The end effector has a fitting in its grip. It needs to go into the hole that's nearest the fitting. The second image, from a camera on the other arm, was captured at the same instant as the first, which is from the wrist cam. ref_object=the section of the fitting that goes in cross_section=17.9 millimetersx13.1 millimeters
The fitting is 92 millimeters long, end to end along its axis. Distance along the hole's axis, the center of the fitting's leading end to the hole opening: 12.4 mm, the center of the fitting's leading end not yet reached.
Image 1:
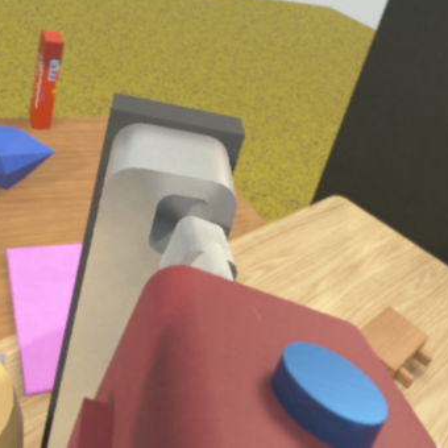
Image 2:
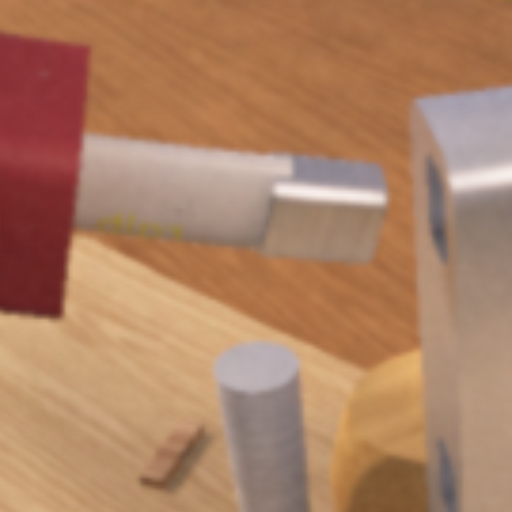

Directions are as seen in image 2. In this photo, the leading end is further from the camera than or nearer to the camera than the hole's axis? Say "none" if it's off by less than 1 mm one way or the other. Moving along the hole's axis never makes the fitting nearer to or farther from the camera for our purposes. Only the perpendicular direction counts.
nearer
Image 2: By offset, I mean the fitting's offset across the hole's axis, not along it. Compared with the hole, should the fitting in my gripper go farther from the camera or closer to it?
It should go farther from the camera.
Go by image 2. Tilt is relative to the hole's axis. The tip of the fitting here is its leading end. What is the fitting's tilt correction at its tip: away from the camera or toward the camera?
The tip needs 7° toward the camera.
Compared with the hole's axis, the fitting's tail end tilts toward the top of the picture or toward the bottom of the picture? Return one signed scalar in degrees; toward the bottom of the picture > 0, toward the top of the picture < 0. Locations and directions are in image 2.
-12
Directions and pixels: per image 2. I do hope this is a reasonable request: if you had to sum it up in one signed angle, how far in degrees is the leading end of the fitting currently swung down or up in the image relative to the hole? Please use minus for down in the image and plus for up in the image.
-12°
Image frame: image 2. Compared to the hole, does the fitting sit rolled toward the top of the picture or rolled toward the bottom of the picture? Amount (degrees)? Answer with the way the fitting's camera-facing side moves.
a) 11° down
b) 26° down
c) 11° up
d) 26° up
a
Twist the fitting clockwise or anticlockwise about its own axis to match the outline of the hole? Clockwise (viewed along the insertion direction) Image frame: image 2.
anticlockwise
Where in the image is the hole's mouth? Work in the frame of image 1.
[180, 226]
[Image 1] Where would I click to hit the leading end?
[191, 249]
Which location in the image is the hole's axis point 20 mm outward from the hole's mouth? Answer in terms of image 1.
[181, 275]
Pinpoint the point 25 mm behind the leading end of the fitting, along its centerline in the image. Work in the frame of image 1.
[201, 300]
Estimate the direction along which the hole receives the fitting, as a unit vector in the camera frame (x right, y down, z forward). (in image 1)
[-0.09, -0.39, 0.92]
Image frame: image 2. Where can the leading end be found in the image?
[374, 214]
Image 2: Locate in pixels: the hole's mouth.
[436, 210]
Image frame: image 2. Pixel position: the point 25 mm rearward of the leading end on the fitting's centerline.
[242, 201]
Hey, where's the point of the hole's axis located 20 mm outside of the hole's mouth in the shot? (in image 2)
[333, 223]
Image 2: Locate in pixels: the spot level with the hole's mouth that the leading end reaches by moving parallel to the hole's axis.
[439, 205]
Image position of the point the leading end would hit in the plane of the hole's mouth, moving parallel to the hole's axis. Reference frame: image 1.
[190, 221]
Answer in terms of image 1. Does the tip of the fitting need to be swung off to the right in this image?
Yes.
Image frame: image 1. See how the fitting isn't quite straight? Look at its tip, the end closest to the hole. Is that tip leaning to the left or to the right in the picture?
Left
